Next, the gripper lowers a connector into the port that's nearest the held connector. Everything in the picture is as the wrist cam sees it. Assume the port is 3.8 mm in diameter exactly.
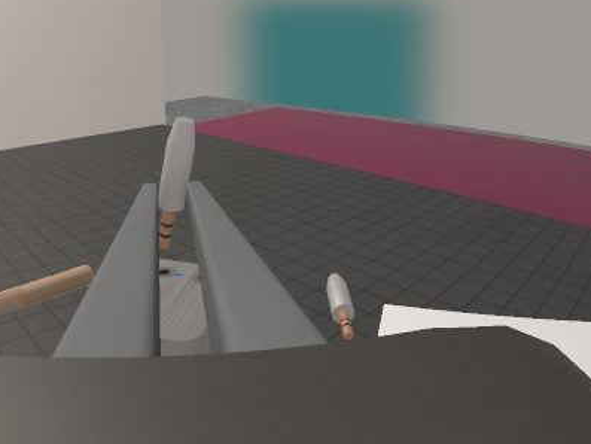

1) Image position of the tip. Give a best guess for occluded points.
(162, 247)
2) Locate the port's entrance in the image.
(164, 272)
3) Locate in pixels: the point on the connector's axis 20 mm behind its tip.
(173, 186)
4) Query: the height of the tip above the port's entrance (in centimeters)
0.81
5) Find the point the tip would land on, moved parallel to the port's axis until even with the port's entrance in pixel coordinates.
(163, 271)
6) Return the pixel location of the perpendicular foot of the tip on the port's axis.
(163, 248)
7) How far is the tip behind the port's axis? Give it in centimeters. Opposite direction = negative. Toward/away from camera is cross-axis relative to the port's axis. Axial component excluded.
0.07
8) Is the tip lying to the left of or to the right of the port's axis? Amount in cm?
0.00 cm
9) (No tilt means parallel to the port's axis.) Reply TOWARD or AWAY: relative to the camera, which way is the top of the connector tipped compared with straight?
TOWARD
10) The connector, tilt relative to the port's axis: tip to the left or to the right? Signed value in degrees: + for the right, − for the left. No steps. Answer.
-11
